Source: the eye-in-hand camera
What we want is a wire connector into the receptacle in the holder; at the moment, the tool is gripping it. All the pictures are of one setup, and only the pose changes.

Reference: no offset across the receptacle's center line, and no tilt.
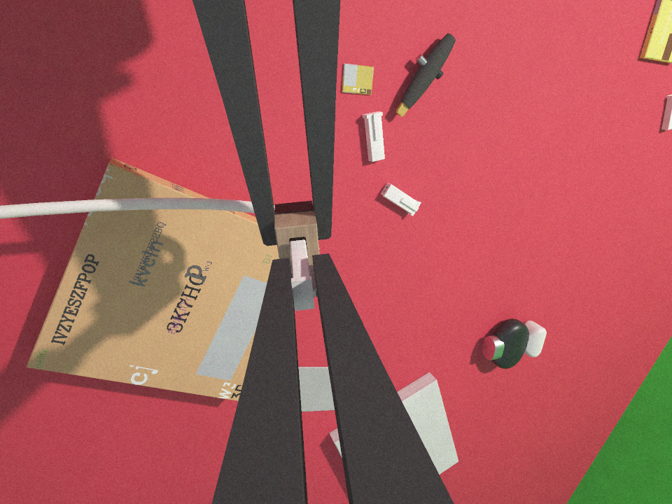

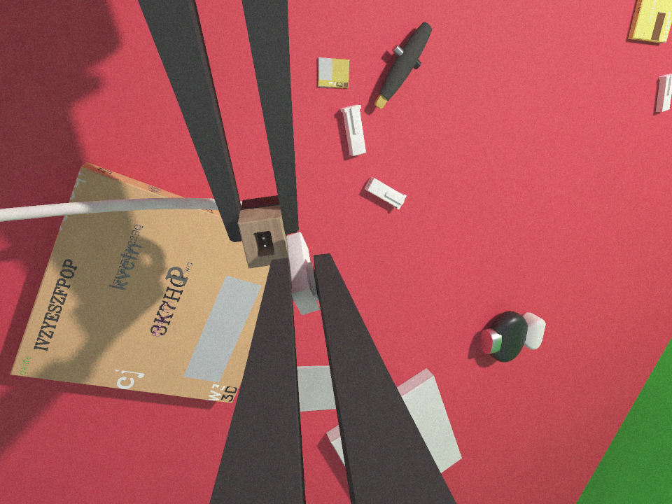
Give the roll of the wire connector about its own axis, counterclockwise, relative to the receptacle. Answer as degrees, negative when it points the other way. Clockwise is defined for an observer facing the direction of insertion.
+12
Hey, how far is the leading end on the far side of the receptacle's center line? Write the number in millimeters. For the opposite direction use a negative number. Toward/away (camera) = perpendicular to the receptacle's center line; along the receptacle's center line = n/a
-1
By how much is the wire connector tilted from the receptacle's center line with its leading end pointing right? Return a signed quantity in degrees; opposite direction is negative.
-3
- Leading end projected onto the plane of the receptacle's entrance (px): (297, 240)
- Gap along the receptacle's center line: 2 mm

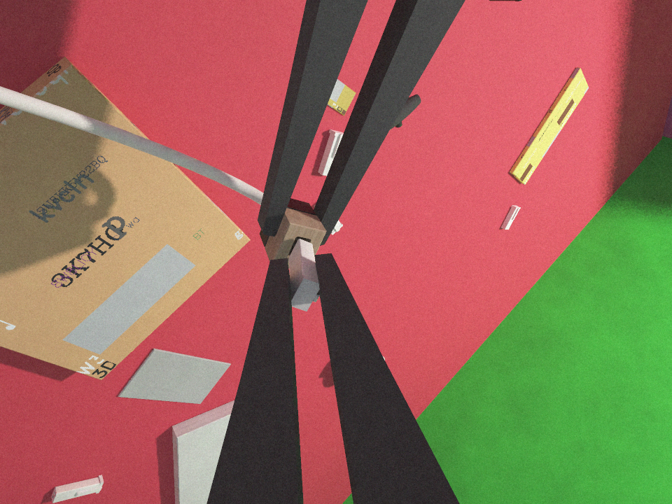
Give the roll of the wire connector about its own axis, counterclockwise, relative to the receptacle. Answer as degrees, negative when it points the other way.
-4
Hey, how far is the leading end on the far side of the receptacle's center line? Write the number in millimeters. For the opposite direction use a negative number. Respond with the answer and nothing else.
0
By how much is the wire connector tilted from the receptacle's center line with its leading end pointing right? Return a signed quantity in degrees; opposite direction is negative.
+9
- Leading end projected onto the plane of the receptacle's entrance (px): (299, 248)
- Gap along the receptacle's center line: 1 mm

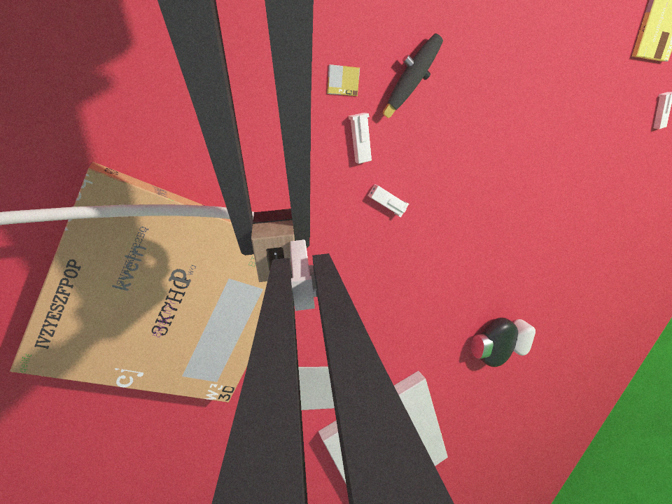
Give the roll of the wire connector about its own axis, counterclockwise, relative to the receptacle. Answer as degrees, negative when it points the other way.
0
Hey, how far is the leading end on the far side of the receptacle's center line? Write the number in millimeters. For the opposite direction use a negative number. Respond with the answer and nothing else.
-3
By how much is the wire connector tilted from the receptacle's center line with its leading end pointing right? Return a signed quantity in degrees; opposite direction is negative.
0
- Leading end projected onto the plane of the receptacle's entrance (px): (298, 250)
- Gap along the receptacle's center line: 0 mm

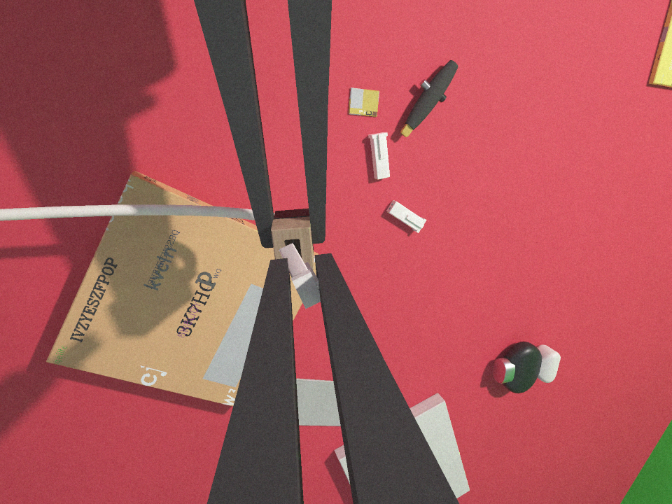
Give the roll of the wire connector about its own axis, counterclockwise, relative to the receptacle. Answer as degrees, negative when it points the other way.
+17
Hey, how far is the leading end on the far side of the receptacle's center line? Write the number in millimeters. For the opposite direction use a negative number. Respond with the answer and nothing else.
-3
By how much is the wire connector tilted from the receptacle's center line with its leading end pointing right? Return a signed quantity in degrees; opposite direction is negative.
-13
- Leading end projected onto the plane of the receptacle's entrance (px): (291, 243)
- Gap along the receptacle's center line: 12 mm
